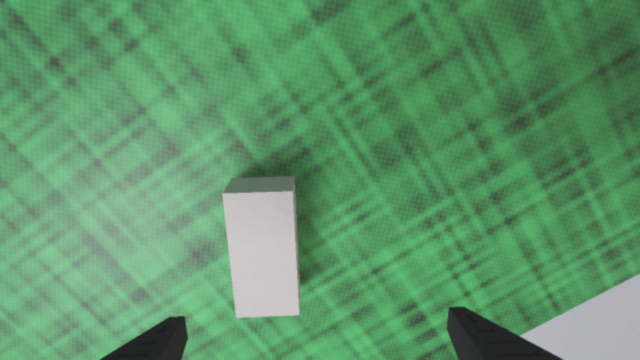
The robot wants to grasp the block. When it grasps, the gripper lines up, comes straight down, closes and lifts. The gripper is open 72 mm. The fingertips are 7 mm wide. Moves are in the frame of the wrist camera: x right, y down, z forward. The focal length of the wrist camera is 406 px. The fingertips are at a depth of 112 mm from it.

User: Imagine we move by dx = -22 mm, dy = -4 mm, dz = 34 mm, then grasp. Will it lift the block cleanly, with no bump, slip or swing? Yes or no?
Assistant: No

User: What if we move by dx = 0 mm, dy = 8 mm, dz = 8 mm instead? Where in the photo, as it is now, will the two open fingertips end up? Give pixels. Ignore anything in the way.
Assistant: [195, 343] and [439, 334]

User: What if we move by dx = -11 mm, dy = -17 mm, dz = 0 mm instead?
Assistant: [144, 266] and [406, 258]
